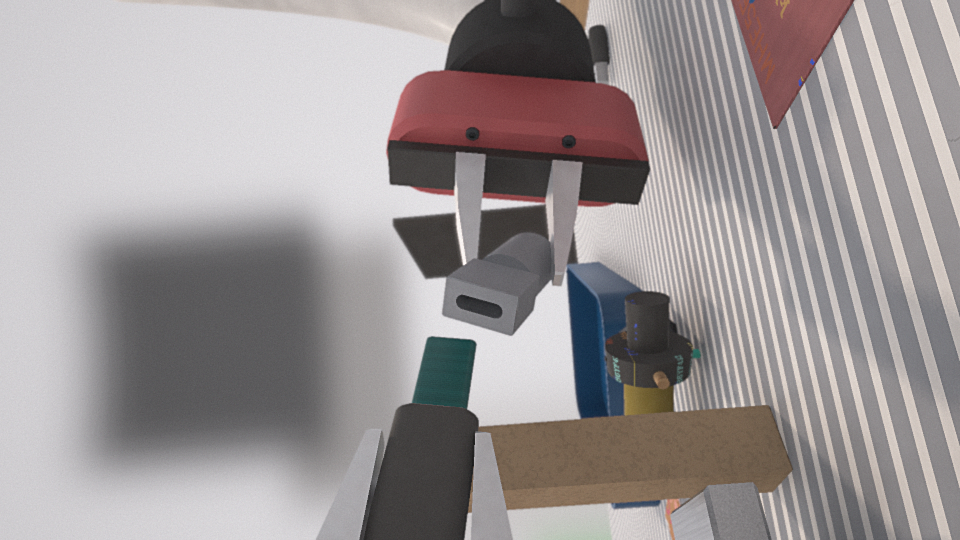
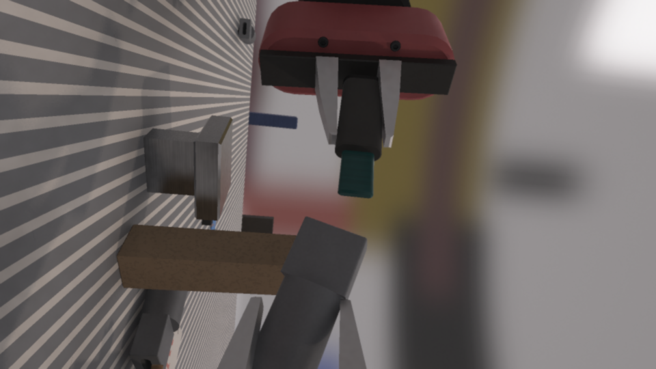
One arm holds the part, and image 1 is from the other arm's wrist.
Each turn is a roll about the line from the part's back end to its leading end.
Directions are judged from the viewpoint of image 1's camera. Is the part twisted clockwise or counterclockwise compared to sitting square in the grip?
clockwise

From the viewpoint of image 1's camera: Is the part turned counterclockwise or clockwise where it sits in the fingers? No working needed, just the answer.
clockwise

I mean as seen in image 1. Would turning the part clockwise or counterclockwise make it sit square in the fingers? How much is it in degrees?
counterclockwise, 3°

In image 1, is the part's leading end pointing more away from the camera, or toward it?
toward
